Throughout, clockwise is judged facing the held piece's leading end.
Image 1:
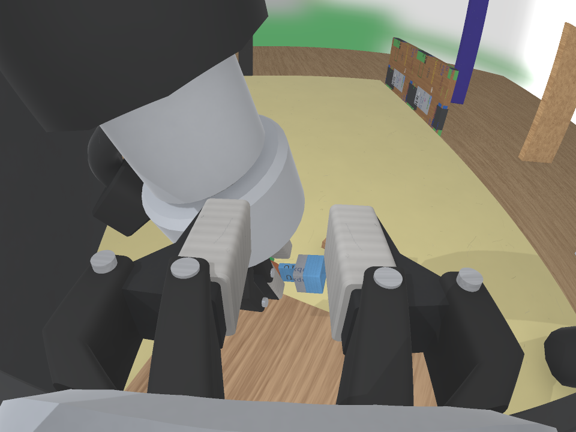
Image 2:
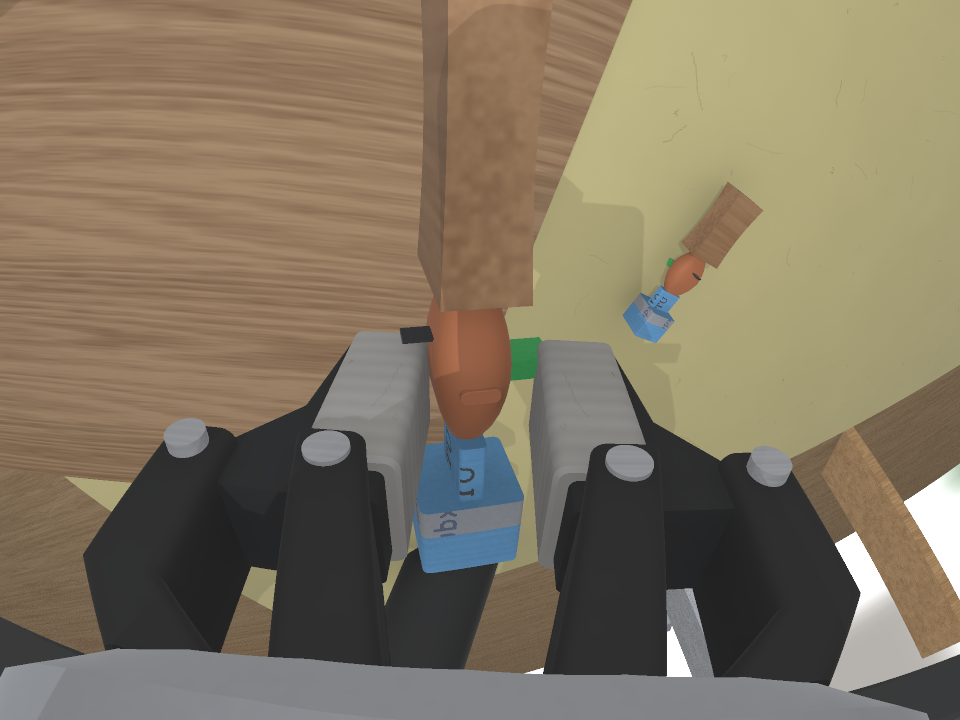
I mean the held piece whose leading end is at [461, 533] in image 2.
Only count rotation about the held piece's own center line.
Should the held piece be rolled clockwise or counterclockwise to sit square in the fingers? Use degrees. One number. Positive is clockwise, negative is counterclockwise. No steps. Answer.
-15
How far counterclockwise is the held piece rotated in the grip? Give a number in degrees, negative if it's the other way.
-15
